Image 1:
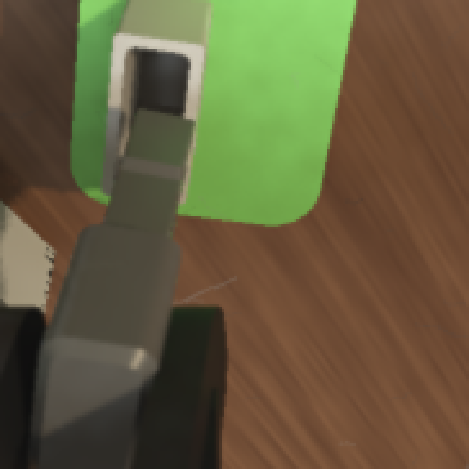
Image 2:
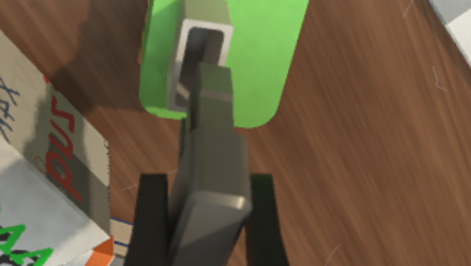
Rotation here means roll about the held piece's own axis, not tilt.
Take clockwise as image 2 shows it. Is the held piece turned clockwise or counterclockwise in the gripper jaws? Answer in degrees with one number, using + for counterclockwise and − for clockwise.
-14

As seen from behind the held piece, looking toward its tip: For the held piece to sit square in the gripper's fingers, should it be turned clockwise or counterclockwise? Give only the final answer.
Counterclockwise

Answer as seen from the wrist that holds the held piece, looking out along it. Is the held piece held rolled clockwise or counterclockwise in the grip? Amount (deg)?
Clockwise, 14°

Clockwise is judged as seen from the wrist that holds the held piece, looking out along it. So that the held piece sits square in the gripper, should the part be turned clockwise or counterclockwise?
Counterclockwise
